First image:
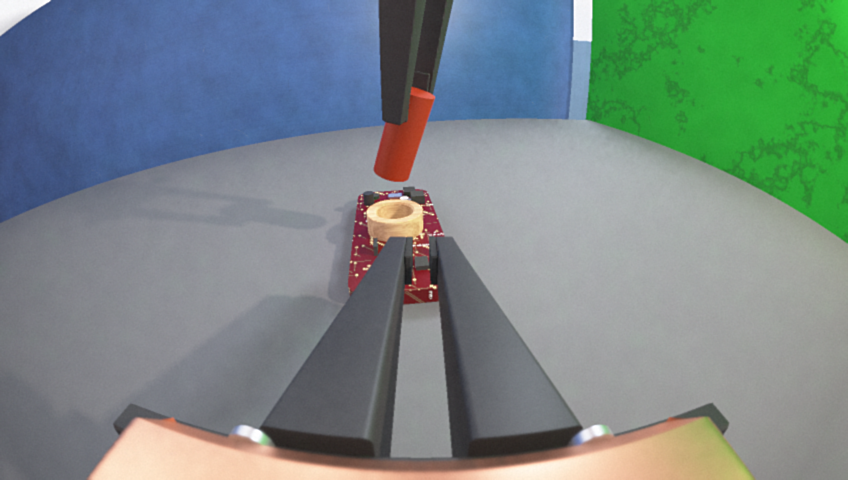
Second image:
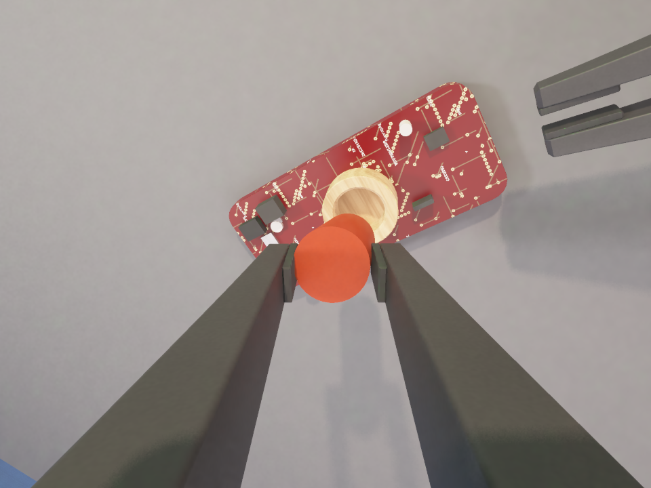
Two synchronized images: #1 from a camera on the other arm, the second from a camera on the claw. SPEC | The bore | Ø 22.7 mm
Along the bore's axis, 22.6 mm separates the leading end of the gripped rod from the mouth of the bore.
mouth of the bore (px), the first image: (394, 210)
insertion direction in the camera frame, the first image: [0.02, 0.87, 0.50]
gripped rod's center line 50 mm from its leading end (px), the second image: (331, 264)
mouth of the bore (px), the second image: (359, 213)
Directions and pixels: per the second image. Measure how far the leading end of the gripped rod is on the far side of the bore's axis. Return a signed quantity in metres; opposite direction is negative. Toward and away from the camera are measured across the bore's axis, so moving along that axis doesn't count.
+0.0030
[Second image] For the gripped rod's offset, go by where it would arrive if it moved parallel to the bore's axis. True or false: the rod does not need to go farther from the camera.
True
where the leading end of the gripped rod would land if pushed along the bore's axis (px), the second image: (352, 217)
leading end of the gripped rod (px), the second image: (347, 240)
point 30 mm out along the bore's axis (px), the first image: (391, 162)
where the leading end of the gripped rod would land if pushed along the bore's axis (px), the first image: (393, 207)
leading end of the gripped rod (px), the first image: (391, 172)
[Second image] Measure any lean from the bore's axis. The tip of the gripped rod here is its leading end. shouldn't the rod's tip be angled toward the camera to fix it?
yes
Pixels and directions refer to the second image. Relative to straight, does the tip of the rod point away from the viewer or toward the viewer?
away
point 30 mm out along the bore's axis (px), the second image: (354, 243)
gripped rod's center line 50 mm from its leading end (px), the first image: (415, 92)
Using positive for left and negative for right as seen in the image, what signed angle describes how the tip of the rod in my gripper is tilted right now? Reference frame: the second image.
-3°
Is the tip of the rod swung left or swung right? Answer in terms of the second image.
It's swung right.
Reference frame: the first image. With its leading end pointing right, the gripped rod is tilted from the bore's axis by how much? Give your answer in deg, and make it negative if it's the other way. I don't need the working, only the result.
-17
